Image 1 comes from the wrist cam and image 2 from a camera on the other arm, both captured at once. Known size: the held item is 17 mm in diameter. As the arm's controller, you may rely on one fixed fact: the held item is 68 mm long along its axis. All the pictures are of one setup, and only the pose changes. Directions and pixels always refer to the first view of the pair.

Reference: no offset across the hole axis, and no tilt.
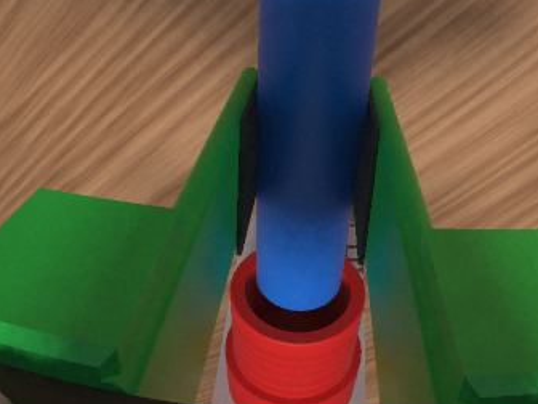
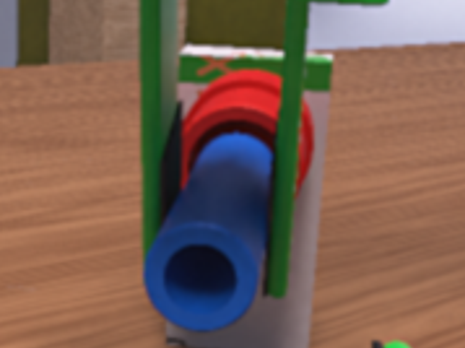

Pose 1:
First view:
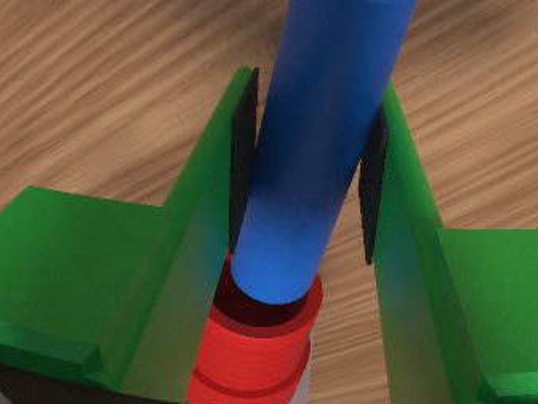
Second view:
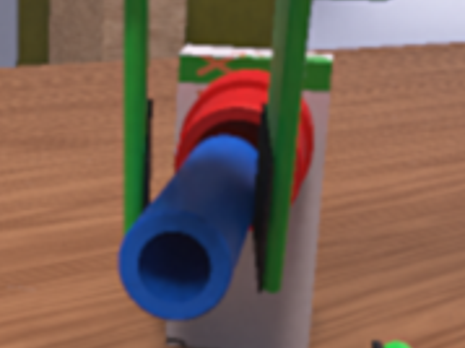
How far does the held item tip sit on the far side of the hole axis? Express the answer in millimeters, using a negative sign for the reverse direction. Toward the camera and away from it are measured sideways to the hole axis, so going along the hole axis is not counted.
1
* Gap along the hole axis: 5 mm

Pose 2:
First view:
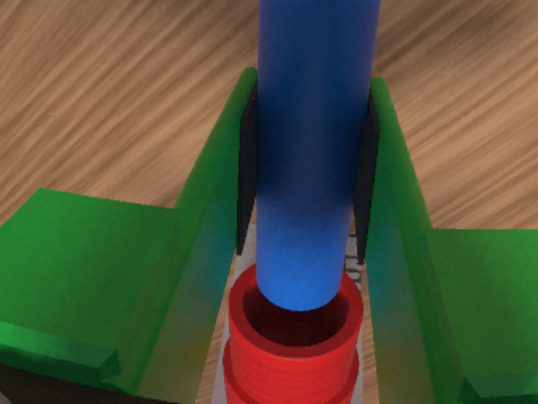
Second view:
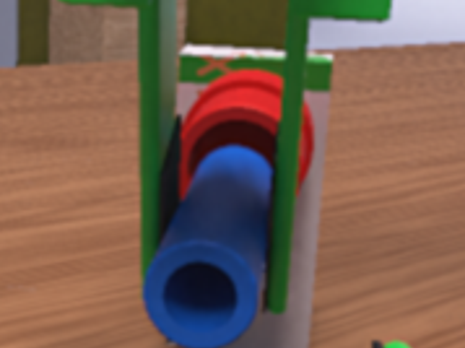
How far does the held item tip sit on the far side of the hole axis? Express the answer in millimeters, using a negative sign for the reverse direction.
2
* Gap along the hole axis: 6 mm

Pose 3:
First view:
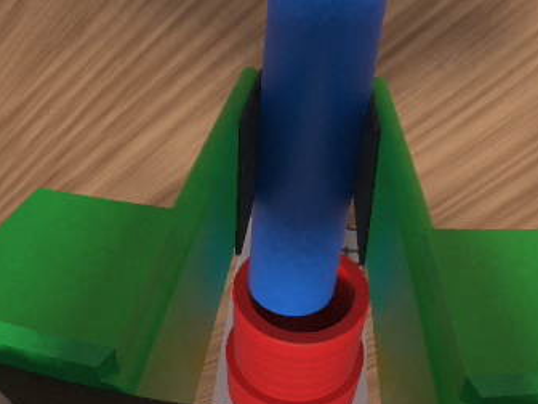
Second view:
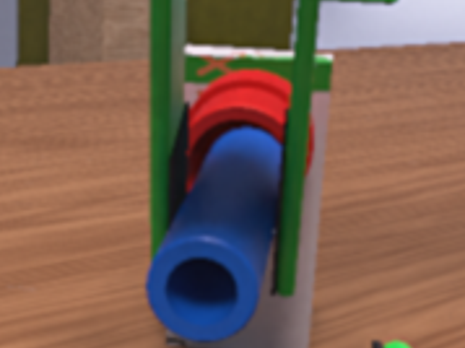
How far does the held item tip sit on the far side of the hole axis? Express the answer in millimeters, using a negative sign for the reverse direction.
-1
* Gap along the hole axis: 3 mm
